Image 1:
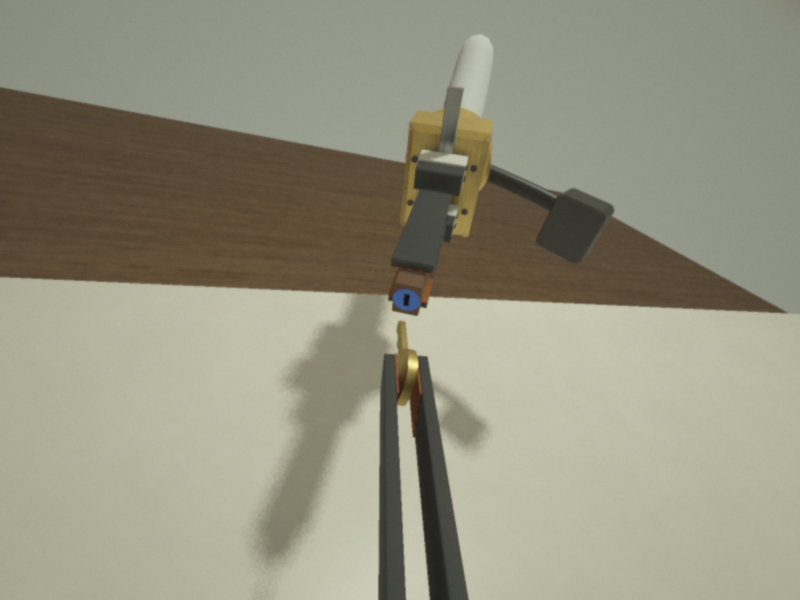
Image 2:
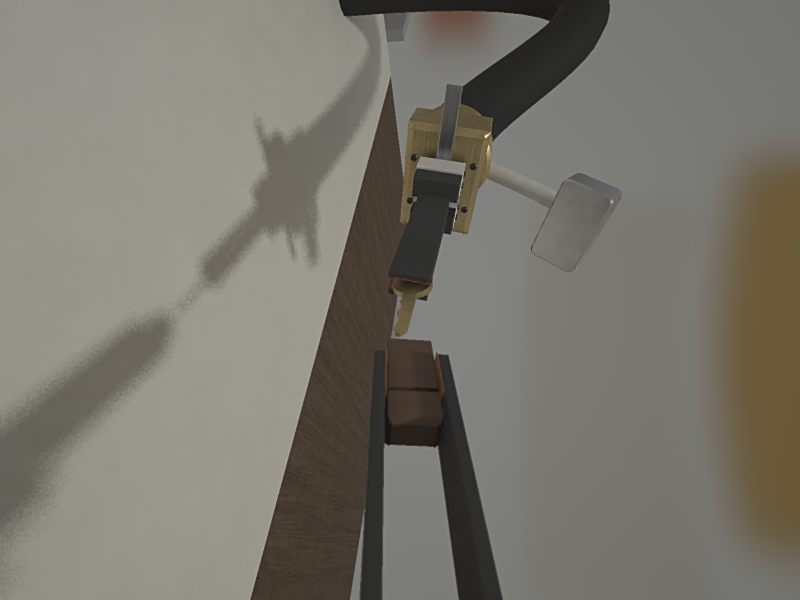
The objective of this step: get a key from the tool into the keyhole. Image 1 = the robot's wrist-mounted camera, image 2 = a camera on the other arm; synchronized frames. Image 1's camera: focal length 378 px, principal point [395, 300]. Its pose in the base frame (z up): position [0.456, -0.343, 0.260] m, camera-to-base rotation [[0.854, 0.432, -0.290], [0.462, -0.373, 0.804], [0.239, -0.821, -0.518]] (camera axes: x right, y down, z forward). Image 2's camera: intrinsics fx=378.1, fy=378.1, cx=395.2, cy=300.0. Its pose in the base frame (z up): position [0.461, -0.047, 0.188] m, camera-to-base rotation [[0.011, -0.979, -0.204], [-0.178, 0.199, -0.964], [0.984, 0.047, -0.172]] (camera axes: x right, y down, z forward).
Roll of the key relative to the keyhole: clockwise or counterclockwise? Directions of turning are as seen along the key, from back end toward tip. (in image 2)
Clockwise
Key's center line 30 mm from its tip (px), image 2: [410, 291]
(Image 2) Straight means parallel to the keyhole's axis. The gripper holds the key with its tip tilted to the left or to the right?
The tip is tilted to the left.
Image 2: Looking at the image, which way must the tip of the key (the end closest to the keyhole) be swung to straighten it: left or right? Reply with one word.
right
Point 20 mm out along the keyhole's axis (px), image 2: [405, 326]
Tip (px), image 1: [400, 323]
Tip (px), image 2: [397, 334]
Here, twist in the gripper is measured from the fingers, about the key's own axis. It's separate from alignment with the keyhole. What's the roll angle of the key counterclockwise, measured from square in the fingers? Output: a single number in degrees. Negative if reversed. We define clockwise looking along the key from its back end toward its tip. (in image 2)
-12
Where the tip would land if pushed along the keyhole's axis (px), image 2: [398, 352]
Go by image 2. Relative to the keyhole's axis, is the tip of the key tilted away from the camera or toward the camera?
Away
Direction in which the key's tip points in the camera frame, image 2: [-0.22, 0.65, -0.73]
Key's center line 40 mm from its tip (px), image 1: [404, 381]
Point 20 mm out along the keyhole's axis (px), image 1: [397, 328]
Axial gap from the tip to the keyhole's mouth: 12.7 mm
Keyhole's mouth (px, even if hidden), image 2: [407, 352]
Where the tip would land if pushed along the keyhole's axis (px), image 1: [405, 306]
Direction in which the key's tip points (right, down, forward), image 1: [-0.03, -0.49, 0.87]
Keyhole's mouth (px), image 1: [406, 300]
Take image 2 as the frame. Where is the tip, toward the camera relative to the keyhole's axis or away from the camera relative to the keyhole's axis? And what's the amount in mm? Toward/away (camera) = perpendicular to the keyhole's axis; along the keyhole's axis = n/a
Toward, 0.5 mm
